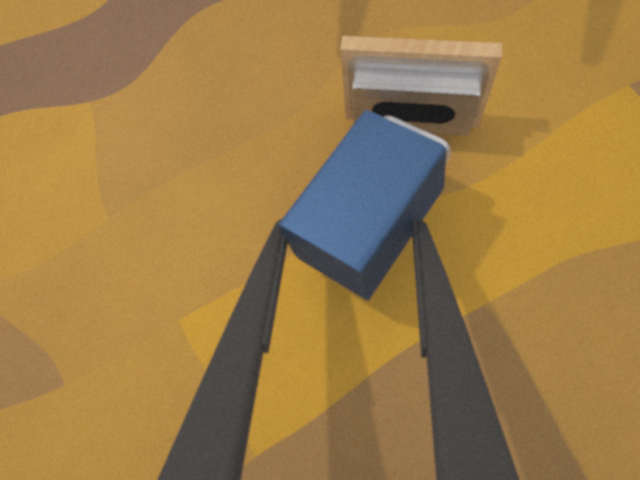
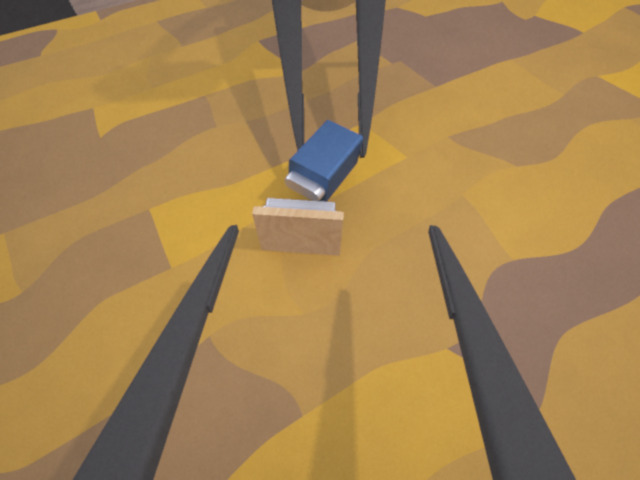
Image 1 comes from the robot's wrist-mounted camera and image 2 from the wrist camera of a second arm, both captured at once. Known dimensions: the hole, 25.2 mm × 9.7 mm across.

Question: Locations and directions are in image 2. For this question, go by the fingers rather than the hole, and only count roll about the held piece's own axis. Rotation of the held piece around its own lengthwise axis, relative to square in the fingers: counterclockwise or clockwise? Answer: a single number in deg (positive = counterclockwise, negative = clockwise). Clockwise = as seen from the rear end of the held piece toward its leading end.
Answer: 5.9

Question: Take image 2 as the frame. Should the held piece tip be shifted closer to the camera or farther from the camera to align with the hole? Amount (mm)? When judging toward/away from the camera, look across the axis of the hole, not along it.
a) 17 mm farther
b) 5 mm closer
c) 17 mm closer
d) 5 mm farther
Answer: d

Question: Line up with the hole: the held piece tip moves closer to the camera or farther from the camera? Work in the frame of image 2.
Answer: farther

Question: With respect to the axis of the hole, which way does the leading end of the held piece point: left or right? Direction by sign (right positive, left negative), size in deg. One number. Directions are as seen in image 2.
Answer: -26.6

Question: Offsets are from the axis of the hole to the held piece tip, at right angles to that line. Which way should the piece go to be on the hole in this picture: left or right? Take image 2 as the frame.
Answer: right

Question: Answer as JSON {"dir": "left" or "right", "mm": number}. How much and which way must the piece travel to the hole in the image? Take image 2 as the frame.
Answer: {"dir": "right", "mm": 2}

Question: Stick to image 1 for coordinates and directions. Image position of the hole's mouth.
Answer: [413, 112]

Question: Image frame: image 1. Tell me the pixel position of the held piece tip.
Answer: [416, 135]

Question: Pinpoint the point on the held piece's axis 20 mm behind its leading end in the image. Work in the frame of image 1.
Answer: [378, 188]

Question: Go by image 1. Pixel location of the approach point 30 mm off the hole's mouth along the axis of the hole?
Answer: [404, 201]

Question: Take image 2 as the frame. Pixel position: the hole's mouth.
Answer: [301, 212]

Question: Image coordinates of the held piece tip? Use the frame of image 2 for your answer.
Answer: [301, 190]

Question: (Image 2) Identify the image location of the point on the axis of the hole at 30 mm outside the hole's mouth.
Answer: [307, 172]

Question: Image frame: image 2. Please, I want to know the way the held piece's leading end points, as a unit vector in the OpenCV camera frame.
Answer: [-0.53, 0.70, -0.47]

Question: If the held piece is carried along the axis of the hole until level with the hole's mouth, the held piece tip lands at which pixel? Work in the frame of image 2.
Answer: [298, 206]

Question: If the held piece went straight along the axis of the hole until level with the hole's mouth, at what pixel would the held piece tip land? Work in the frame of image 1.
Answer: [418, 102]
